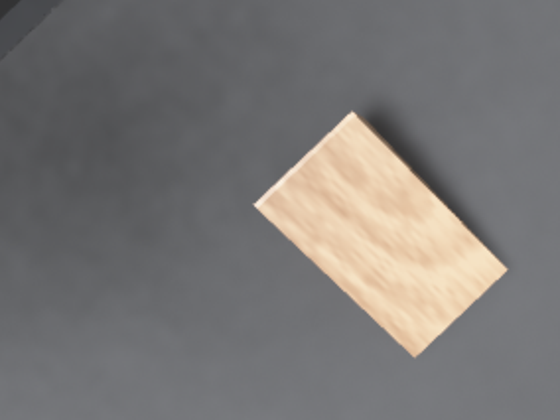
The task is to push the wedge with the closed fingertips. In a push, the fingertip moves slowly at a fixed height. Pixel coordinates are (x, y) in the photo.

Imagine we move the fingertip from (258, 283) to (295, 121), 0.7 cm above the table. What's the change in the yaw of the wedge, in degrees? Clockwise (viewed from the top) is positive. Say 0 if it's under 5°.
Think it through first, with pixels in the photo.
In the photo, it goes mostly up.
The center of mass is at (366, 216).
The push's line passes left of the center of mass.
Pushing up, left of the center of mass, turns it clockwise.
Answer: 51
